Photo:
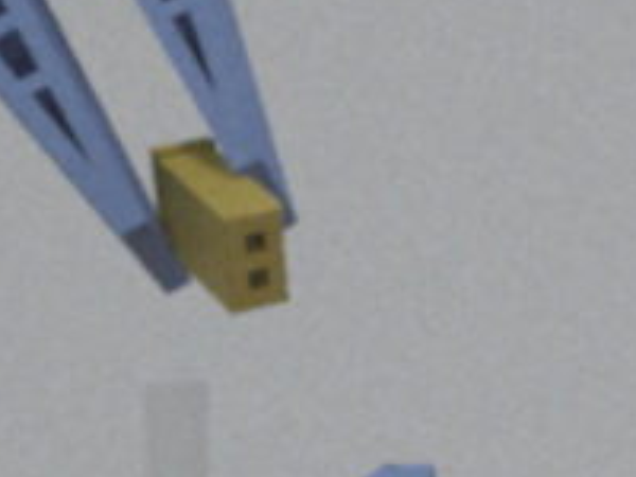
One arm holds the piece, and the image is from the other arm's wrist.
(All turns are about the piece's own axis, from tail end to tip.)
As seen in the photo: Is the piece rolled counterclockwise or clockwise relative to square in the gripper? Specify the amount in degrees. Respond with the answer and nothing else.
24° clockwise
